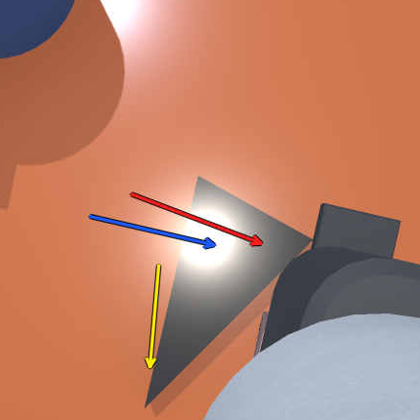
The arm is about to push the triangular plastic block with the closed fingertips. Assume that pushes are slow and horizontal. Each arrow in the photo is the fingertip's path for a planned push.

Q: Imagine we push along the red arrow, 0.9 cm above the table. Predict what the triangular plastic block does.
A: It slides, and turns clockwise by about 40° (seen from above).
